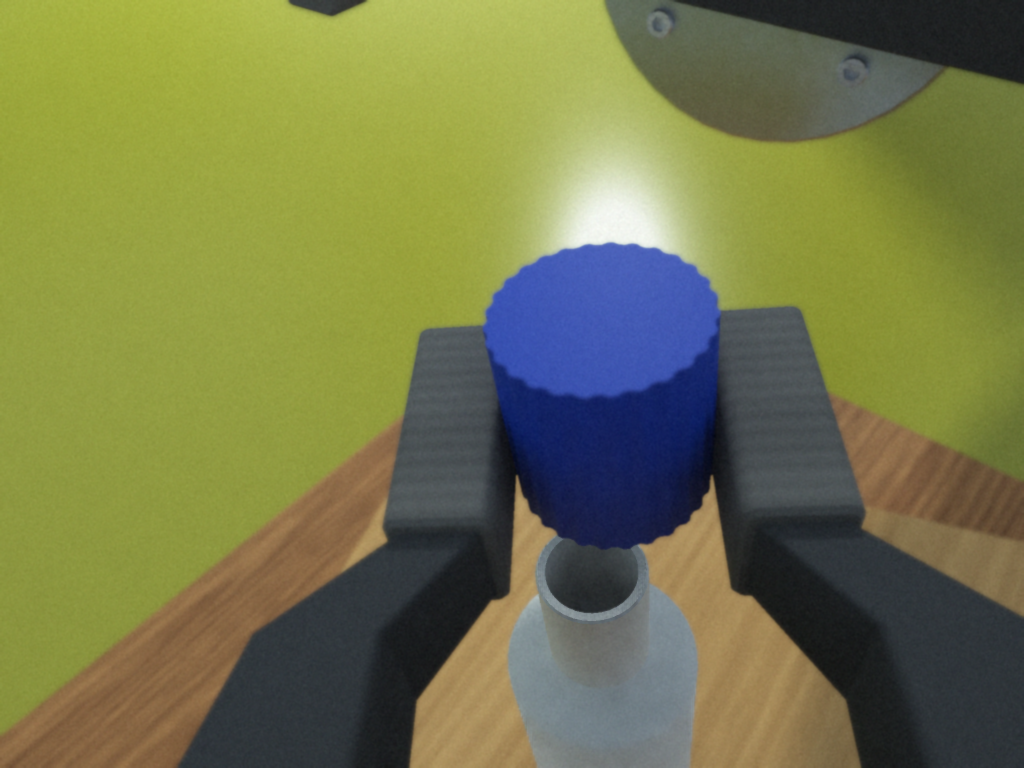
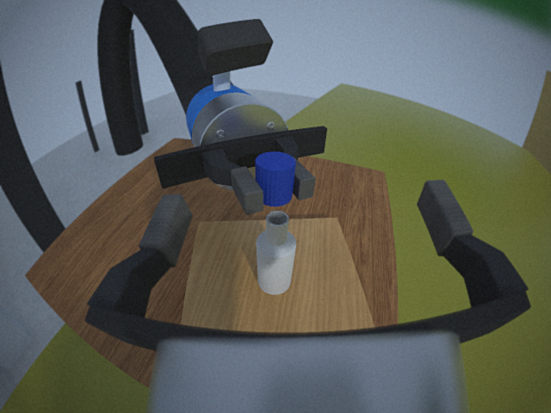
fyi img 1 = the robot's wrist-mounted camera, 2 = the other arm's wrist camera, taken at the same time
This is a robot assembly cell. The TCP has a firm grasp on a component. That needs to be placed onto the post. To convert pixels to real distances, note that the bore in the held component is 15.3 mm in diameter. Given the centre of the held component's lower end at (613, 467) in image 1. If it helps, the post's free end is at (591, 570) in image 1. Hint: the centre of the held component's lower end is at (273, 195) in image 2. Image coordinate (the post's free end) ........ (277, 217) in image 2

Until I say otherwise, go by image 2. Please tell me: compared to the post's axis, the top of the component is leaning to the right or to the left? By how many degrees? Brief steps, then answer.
Leading end at (273, 195)
20 mm back along its center line: (275, 162)
If it were straight, that would be at (274, 163)
The difference has a component of 0.7 px to the right
At about 2.02 px/mm, that's 0.7 / 2.02 = 0.3 mm
Its top leans asin(0.3 / 20) = 1° that way, so its leading end points to the left
=> 1° right
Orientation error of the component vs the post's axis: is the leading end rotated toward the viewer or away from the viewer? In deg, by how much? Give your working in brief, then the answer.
If it were straight, the component would be seen about 53° from end-on
It's seen about 53° from end-on
Its top leans 53 - 53 = 0°
=> 0°
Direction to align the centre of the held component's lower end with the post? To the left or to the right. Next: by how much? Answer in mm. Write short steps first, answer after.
Leading end at (273, 195), post at (277, 217)
Gap along the axis ≈ 18.9 mm
Pushed straight on, it lands at (272, 220)
Its miss has a component of 4.6 px to the left
Scale that way ≈ 1.67 px/mm
Offset = 4.6 / 1.67 = 2.8 mm
=> 2.8 mm right
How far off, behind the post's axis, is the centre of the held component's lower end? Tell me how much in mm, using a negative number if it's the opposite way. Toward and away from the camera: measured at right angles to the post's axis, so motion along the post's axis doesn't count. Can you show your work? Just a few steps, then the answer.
Image 2: leading end at (273, 195), post at (277, 217)
Image 1: leading end at (613, 467), post at (591, 570)
Let g be the gap along the axis, d the offset away from image 2's camera, and s the offset to the right in image 2
s ≈ -2.8 mm
In image 2 it looks 12.3 mm out along the axis: 0.73 g + 0.68 d + 0.01 s = 12.3
In image 1 it looks 10.2 mm out along the axis: 0.51 g - 0.74 d + 0.44 s = 10.2
Solving: g = 19.0 mm, d = -2.3 mm
=> -2.3
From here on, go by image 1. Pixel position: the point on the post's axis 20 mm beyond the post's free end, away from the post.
(579, 468)
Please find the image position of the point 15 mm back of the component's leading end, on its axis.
(603, 364)
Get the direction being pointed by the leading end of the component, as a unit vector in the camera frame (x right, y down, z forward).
[0.15, 0.69, 0.71]
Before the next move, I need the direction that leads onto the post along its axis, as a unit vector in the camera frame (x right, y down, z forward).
[0.13, 0.69, 0.71]
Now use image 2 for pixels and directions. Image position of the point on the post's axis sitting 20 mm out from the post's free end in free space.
(278, 191)
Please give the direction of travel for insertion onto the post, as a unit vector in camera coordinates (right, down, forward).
[-0.03, 0.76, 0.64]
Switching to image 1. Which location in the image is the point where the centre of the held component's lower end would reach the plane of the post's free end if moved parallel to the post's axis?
(620, 563)
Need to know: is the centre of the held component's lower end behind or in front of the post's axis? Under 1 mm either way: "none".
none
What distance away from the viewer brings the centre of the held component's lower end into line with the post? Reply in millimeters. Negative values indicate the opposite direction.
-0.7
